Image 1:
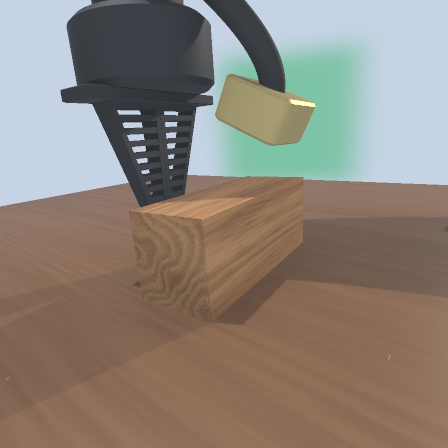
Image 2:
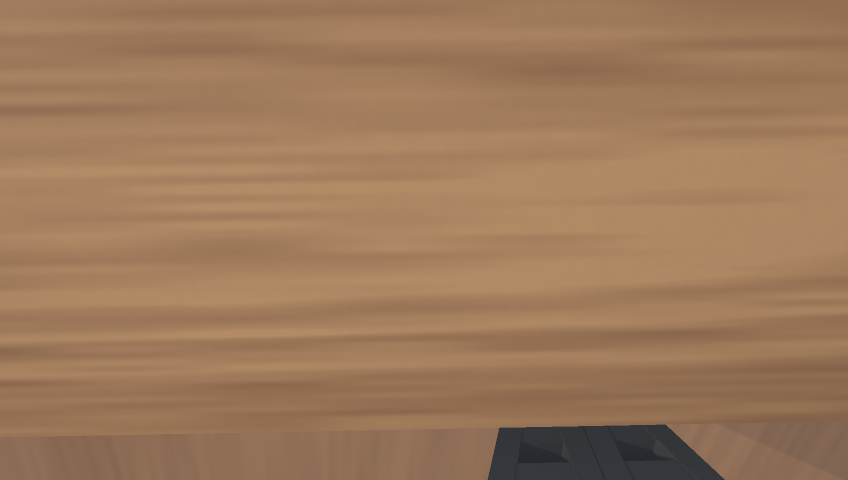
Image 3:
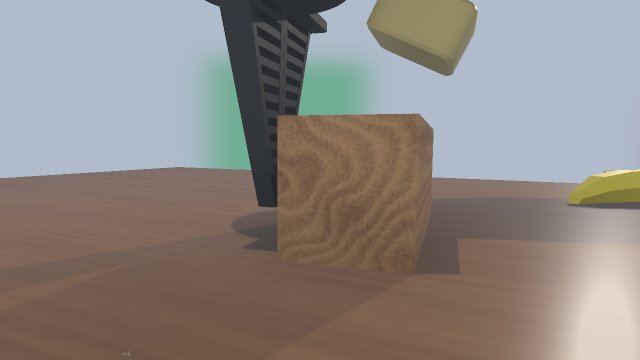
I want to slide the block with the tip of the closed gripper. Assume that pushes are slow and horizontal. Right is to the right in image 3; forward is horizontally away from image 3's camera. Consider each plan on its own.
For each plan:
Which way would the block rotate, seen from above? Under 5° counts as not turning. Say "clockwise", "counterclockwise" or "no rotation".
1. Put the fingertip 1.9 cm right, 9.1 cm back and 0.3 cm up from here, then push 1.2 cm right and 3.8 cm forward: no rotation
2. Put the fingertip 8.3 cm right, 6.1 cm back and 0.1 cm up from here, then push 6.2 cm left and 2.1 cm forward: clockwise
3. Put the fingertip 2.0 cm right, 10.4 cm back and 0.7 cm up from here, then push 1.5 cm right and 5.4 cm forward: no rotation
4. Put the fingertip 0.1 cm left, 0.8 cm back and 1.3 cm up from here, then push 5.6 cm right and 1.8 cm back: counterclockwise
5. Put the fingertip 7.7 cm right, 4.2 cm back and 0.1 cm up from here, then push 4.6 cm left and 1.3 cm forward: clockwise
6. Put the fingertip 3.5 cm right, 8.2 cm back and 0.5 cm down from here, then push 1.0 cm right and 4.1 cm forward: no rotation
